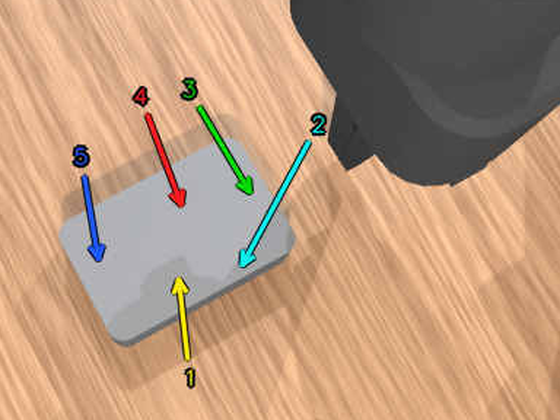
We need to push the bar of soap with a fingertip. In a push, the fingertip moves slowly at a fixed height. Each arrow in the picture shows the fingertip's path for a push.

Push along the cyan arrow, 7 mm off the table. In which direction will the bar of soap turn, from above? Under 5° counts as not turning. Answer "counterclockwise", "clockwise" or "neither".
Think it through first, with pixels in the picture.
The push goes from [308, 142] to [242, 264].
In the picture, it goes mostly down.
The center of mass is at [176, 242].
The push's line passes right of the center of mass.
Pushing down, right of the center of mass, turns it clockwise.
Answer: clockwise
